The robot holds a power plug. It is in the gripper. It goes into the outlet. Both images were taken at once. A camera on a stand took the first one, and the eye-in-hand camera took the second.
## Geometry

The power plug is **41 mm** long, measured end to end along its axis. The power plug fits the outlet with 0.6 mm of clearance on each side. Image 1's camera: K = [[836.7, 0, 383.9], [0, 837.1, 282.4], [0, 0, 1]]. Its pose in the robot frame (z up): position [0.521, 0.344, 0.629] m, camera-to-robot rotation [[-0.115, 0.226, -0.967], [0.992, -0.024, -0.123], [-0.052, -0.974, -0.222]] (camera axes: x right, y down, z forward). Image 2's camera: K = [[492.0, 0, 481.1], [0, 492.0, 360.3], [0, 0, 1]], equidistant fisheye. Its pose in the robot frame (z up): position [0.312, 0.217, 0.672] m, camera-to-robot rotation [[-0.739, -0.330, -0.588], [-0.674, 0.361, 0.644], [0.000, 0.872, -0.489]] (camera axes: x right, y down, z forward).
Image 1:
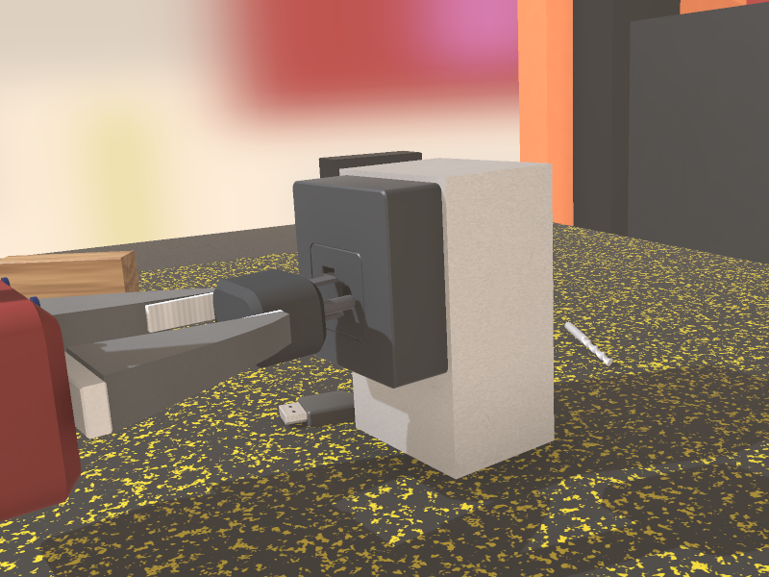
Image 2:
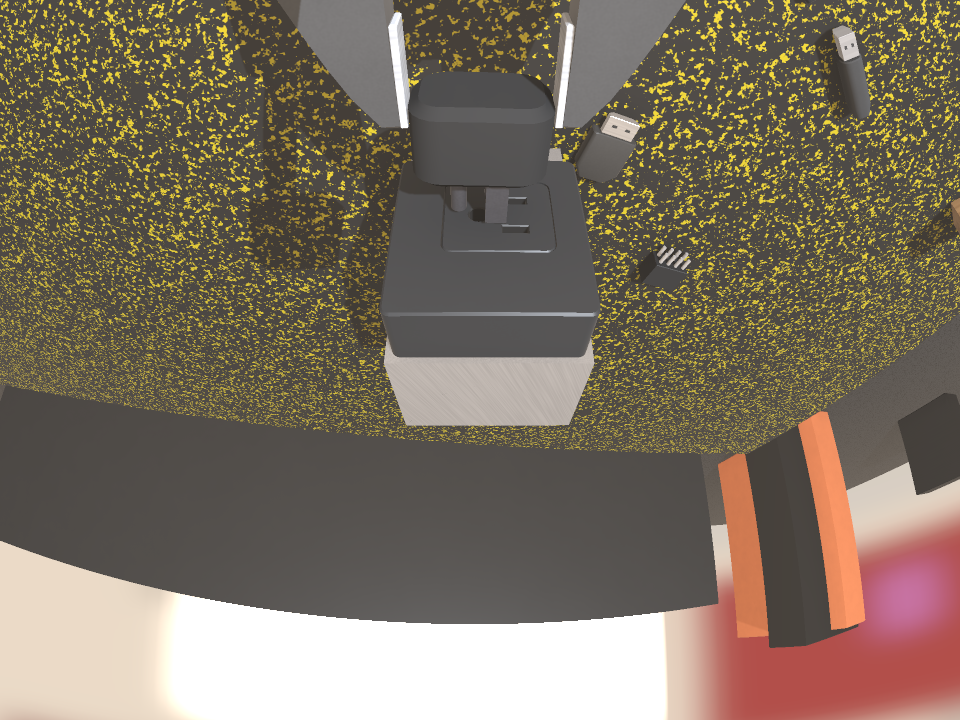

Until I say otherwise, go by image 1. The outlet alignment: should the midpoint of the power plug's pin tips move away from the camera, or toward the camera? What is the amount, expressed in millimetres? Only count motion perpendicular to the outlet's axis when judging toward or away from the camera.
Away, 5.5 mm

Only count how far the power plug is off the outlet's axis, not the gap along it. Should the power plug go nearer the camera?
No
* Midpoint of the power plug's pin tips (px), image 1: (343, 298)
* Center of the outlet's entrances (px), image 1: (337, 291)
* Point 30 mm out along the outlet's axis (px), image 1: (261, 307)
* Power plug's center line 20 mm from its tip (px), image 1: (292, 310)
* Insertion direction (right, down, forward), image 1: [0.81, -0.17, 0.56]
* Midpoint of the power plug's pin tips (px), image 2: (478, 207)
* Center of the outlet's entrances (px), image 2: (498, 214)
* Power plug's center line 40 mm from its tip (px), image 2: (482, 92)
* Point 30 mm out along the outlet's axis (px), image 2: (500, 133)
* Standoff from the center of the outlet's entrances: 1.5 mm
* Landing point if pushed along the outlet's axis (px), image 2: (478, 211)
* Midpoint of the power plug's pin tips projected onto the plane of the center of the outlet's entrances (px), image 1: (346, 297)
